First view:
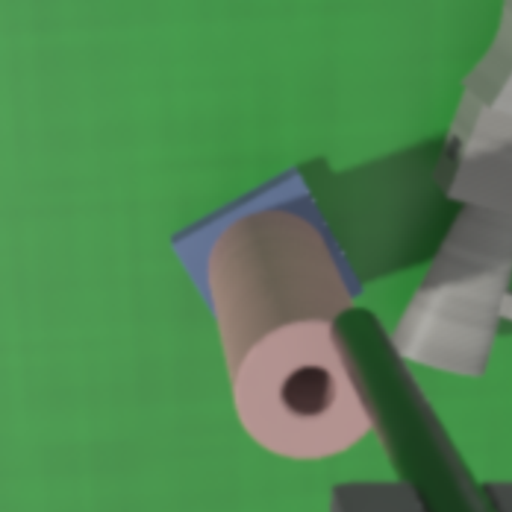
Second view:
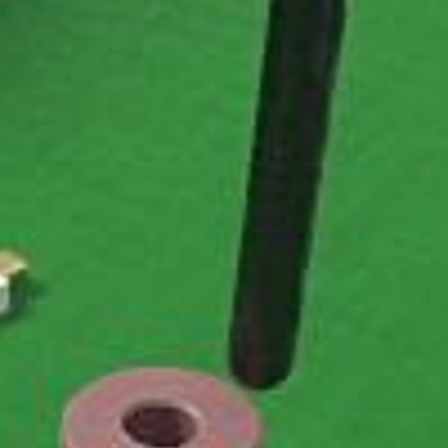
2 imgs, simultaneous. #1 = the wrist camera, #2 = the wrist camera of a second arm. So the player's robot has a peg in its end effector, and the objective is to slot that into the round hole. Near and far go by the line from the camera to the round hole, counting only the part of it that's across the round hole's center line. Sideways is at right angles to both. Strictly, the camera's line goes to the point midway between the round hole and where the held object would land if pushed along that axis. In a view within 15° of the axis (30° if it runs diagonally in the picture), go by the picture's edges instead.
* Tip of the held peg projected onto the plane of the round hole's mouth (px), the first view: (350,322)
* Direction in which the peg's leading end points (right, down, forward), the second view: [-0.02, 0.73, 0.68]
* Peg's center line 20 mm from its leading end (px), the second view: (282,193)
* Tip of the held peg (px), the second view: (256,385)
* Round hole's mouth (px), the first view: (310,391)
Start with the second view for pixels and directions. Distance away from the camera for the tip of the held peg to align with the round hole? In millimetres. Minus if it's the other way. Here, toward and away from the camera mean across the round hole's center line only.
-6
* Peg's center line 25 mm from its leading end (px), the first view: (391,397)
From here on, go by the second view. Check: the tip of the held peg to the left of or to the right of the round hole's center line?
Right
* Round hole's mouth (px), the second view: (162,423)
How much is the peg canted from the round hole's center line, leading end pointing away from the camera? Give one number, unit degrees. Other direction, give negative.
-1
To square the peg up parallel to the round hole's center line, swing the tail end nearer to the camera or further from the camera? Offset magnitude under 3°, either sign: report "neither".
neither
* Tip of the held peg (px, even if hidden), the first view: (351,325)
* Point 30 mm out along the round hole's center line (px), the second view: (182,129)
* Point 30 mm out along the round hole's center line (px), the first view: (347,498)
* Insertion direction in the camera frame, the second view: [0.01, 0.72, 0.70]
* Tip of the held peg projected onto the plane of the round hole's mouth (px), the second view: (255,392)
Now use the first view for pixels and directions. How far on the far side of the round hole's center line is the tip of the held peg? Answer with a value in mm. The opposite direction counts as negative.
-7
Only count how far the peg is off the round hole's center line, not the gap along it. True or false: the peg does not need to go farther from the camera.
False
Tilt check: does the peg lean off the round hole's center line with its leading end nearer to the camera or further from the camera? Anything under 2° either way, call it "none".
none
